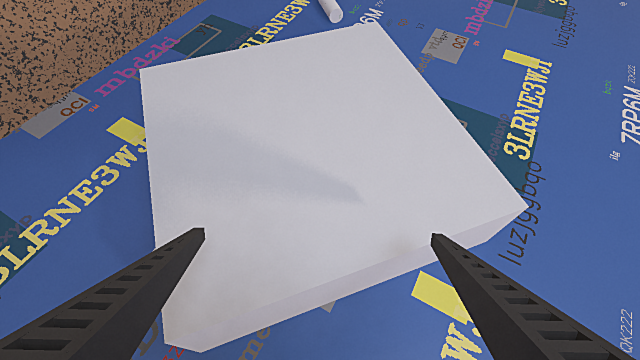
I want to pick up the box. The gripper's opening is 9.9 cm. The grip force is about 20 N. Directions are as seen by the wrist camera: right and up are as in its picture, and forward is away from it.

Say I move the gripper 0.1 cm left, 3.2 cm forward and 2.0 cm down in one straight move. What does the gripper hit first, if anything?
The box
